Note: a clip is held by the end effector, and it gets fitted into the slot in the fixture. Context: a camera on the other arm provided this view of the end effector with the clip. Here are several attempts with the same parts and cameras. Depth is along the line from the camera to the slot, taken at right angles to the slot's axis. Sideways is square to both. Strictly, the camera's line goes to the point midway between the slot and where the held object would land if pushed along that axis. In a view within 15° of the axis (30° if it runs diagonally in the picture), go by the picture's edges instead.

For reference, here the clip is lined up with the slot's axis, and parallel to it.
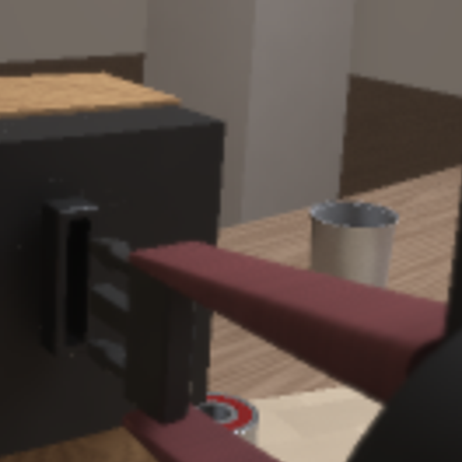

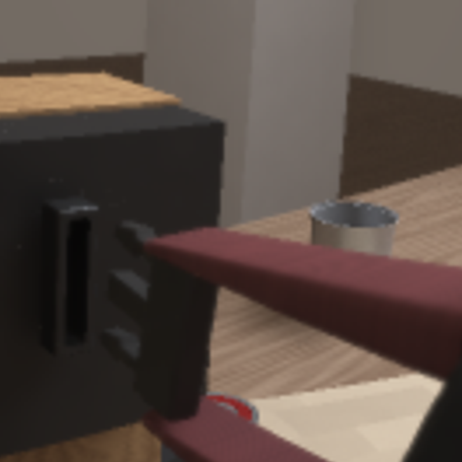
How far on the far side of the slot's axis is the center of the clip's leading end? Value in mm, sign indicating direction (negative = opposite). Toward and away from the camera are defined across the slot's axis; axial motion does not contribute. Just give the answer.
-4.6
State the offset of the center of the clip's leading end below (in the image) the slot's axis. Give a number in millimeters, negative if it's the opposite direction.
-5.1

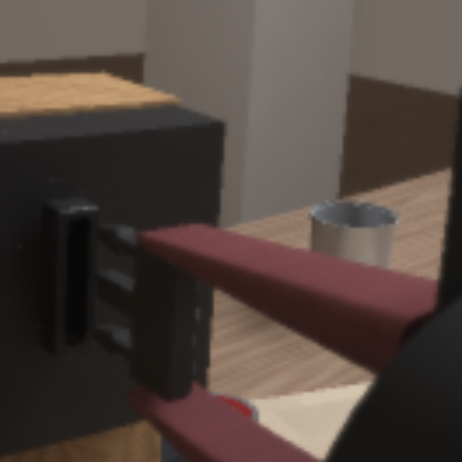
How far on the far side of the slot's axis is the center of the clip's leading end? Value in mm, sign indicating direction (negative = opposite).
+5.3
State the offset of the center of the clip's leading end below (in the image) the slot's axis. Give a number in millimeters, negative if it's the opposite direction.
-3.7

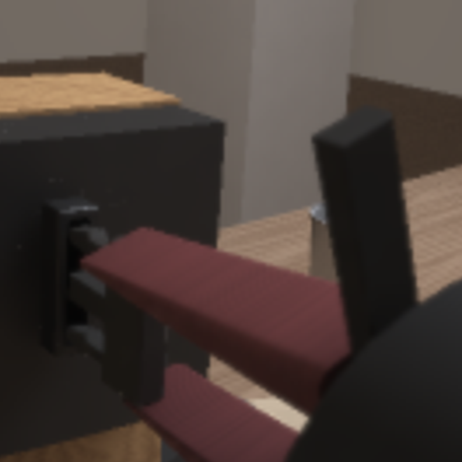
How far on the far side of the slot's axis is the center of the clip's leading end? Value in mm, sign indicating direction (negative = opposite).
-0.1
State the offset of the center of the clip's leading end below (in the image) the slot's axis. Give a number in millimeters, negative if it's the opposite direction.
0.0

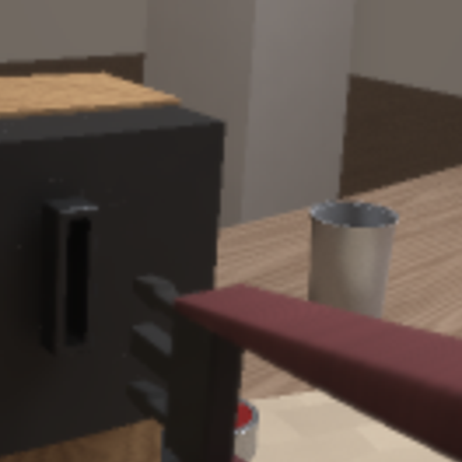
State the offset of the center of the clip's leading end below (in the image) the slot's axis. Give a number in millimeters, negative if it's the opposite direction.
+2.2

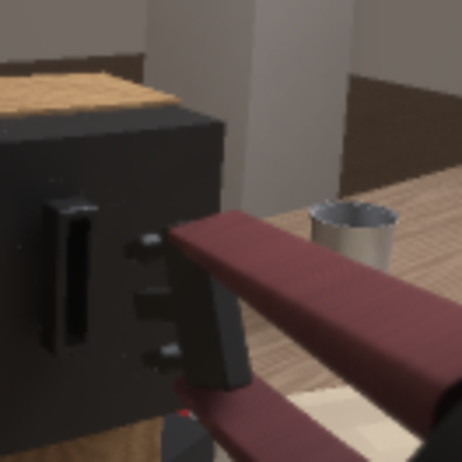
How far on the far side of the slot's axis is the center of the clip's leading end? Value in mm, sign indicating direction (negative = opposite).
+6.6
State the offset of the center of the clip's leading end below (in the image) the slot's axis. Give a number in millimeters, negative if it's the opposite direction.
-4.2

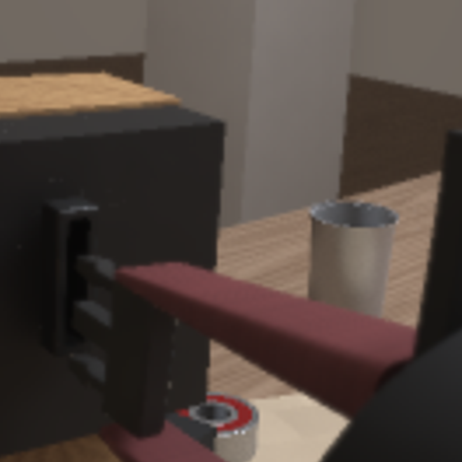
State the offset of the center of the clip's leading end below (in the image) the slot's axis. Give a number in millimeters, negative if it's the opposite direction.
+5.3
